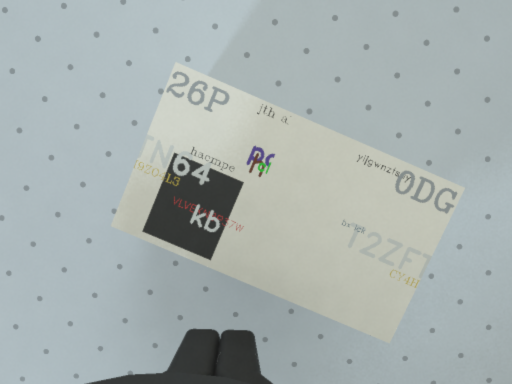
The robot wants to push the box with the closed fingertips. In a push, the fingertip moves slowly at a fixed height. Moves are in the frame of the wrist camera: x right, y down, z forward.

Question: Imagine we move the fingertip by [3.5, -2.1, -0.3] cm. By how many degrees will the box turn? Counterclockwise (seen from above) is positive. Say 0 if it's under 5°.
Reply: 22

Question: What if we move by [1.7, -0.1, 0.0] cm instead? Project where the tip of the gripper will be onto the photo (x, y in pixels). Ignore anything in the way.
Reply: [281, 347]
